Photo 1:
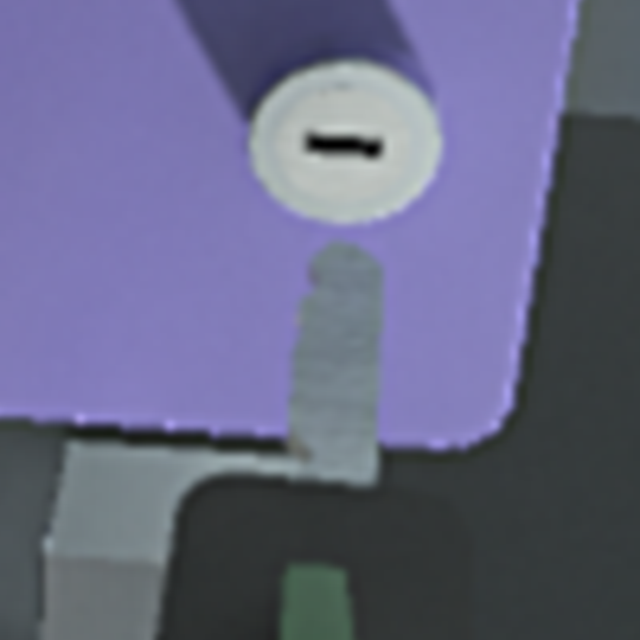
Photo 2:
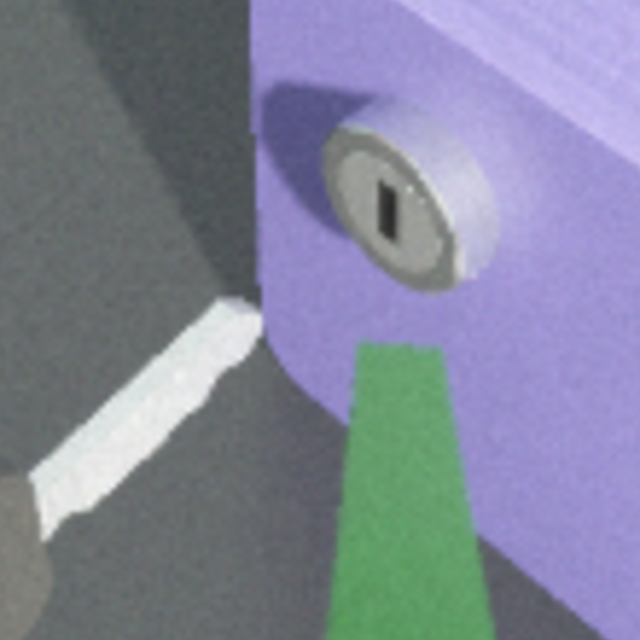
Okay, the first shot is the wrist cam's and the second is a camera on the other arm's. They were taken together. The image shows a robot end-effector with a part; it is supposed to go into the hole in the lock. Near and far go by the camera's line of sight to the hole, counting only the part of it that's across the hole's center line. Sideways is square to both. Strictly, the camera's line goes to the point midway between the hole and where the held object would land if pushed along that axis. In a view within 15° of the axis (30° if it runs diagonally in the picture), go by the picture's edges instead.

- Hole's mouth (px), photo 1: (343, 145)
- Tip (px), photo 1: (343, 251)
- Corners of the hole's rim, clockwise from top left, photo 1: (305, 131), (384, 137), (381, 159), (303, 153)
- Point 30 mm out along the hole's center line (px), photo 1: (344, 324)
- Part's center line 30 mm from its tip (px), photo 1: (325, 488)
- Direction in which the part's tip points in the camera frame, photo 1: [0.09, -0.58, 0.81]
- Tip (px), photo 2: (251, 314)
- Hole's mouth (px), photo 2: (388, 212)
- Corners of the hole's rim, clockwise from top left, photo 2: (378, 177), (398, 191), (397, 247), (378, 232)
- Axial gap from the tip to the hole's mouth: 18.8 mm
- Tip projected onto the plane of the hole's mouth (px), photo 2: (388, 212)
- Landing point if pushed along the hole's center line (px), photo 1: (342, 145)
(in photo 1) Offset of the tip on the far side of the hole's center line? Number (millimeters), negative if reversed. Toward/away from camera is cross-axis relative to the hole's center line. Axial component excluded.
0.0
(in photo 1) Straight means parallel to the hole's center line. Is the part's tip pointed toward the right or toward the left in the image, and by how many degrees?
Toward the right, 2.9°
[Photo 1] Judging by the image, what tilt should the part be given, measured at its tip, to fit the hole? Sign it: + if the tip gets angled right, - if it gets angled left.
-2.9°
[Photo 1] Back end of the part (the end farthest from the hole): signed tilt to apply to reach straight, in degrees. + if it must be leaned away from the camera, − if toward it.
-5.1°
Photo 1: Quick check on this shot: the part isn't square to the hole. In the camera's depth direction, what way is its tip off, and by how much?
Toward the camera, 5.1°
